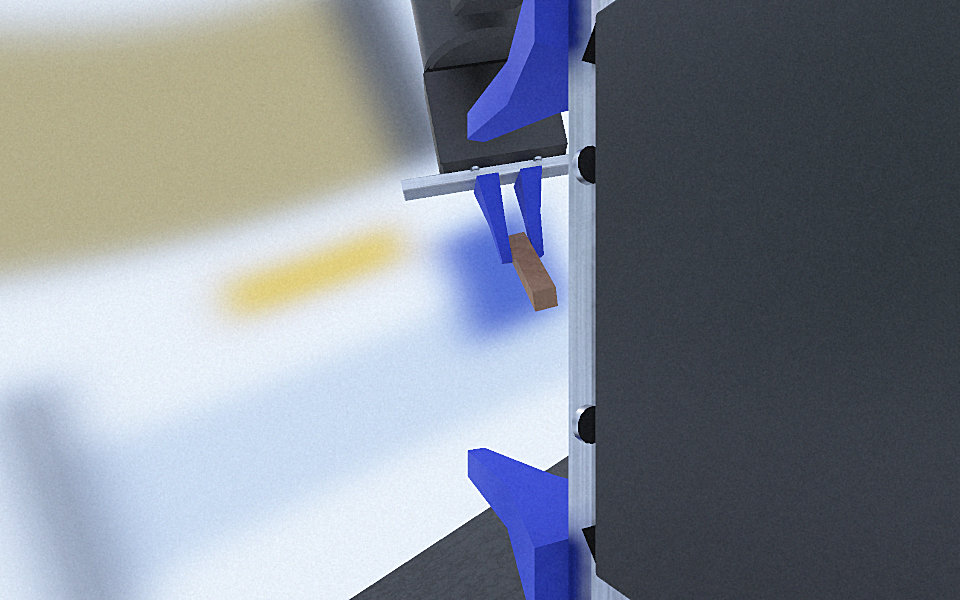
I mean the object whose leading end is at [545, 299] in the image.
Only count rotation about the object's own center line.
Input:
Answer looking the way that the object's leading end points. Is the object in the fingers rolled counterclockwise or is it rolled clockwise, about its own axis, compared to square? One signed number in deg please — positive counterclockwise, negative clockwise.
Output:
-4.4
